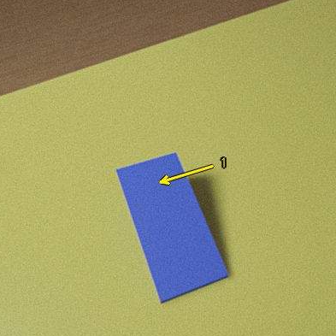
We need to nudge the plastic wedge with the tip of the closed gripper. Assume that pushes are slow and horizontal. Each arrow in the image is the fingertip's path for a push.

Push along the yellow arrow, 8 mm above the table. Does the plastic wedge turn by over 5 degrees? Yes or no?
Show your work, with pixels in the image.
The push goes from [212, 166] to [161, 182].
In the image, it goes mostly left.
The center of mass is at [164, 210].
The push's line passes above the center of mass.
Pushing left, above the center of mass, turns it counterclockwise.
Answer: Yes
